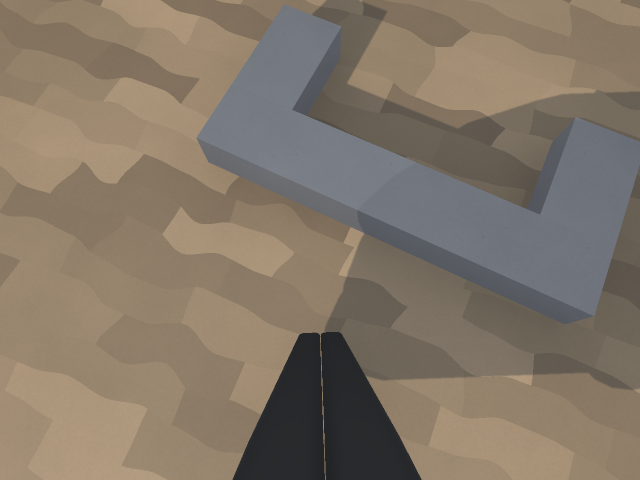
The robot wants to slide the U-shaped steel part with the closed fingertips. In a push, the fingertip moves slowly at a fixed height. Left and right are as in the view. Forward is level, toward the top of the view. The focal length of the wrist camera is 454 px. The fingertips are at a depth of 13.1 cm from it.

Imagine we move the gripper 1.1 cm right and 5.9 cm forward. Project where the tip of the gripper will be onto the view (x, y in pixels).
[354, 159]

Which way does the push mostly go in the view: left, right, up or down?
up

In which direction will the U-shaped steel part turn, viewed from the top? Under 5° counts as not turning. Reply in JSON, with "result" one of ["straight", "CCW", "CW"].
{"result": "CW"}

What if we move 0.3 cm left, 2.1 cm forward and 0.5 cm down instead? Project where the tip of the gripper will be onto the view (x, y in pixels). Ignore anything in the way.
[311, 274]

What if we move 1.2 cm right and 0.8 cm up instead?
[365, 338]
